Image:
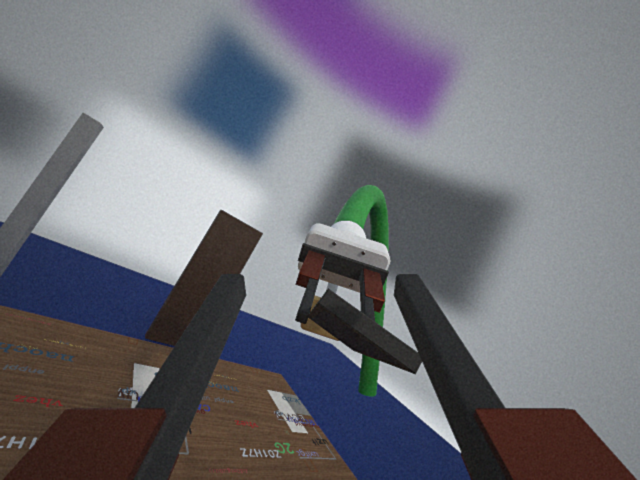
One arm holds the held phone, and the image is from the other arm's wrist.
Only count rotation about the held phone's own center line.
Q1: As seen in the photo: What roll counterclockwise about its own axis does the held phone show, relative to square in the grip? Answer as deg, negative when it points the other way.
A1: -17.4

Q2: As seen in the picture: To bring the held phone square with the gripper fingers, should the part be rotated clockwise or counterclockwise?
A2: Counterclockwise
